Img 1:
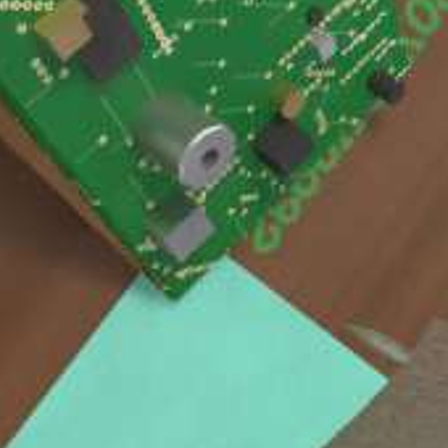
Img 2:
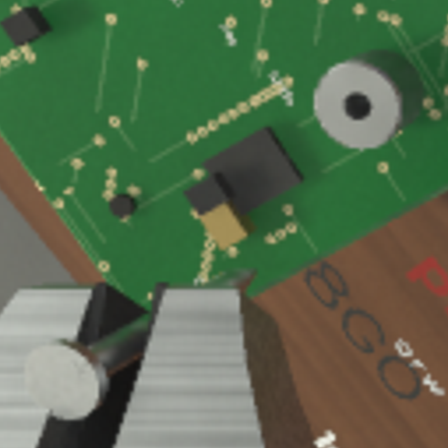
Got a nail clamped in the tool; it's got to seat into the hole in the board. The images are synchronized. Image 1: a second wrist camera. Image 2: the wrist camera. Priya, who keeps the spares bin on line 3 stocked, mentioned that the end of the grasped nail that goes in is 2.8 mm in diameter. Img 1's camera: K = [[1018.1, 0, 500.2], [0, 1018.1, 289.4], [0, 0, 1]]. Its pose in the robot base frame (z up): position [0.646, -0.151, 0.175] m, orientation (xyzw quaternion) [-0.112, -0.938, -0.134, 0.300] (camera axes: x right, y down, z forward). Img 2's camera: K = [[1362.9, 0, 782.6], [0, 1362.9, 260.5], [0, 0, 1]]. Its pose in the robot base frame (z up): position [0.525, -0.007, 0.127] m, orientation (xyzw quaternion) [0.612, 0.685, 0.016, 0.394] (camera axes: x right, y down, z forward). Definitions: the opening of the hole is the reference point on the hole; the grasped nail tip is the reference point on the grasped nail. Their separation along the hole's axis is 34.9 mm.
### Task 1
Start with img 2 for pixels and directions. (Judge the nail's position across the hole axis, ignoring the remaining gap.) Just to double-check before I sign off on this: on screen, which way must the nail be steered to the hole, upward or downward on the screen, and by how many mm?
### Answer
Upward, 9.3 mm
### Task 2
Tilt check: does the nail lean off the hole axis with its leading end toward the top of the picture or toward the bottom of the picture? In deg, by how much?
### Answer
0°
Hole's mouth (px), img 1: (209, 158)
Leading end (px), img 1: (346, 325)
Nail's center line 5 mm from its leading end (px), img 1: (376, 343)
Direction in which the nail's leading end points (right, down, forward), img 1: [-0.81, -0.43, 0.40]
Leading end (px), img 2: (255, 270)
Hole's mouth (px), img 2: (357, 106)
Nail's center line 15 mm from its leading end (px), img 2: (163, 323)
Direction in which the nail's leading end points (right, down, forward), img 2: [0.15, -0.29, 0.95]
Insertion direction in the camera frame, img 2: [0.00, -0.29, 0.96]
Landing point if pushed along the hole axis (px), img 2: (364, 183)
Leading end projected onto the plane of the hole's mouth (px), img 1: (156, 182)
